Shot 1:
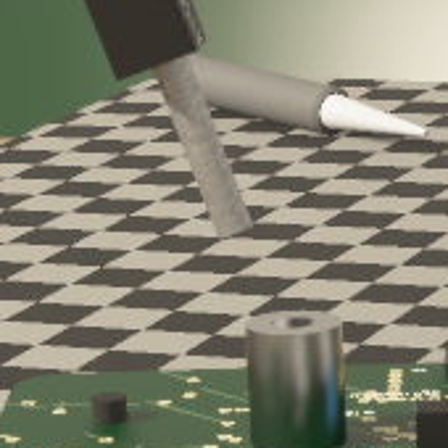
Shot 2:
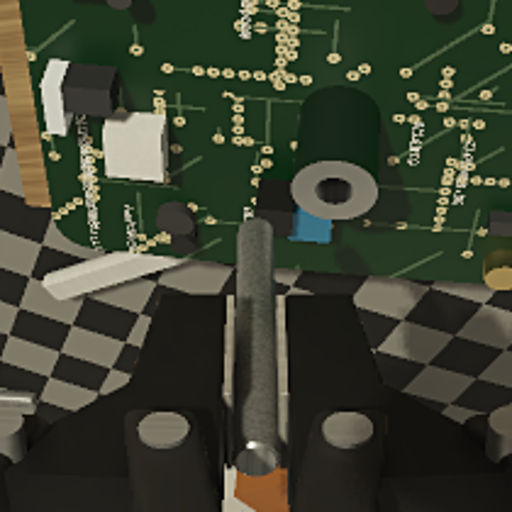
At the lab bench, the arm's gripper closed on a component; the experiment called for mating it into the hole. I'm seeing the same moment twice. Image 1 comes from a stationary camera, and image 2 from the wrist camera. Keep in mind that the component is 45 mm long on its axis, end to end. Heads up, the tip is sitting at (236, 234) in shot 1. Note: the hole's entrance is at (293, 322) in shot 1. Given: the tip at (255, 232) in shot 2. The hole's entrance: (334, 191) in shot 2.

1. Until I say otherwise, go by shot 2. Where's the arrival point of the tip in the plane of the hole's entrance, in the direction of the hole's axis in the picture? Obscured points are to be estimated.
(266, 156)
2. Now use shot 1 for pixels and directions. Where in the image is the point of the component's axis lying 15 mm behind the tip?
(193, 123)
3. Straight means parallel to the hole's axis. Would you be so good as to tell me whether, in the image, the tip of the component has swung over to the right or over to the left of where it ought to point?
It has swung 18° over to the right.
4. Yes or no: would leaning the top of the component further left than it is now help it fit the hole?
no
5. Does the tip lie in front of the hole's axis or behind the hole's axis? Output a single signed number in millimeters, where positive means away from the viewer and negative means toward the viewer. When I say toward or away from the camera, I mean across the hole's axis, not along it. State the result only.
-9.7
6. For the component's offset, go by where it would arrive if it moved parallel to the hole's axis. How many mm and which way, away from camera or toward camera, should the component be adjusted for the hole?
9.7 mm away from the camera.
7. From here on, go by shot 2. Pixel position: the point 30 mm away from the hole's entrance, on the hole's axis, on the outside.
(320, 361)
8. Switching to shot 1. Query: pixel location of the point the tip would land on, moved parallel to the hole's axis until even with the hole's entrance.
(242, 343)
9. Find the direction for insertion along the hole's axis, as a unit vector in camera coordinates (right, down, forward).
[0.03, 0.95, 0.29]
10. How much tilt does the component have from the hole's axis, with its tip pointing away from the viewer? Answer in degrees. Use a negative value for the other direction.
-7
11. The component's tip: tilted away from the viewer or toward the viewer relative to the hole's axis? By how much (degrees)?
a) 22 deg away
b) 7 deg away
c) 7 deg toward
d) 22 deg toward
c
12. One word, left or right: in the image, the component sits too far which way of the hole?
left
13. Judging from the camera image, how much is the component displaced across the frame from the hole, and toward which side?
6.7 mm toward the left
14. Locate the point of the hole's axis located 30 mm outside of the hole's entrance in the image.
(283, 95)
